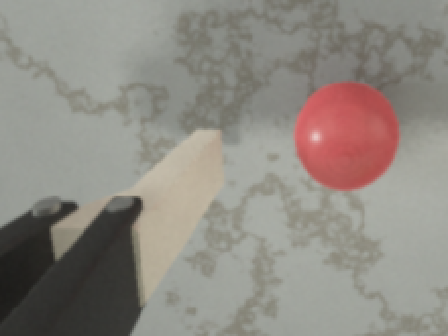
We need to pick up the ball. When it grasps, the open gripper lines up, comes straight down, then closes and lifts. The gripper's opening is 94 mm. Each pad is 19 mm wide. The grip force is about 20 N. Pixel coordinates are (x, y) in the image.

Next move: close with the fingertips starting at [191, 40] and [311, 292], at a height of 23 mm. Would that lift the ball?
No
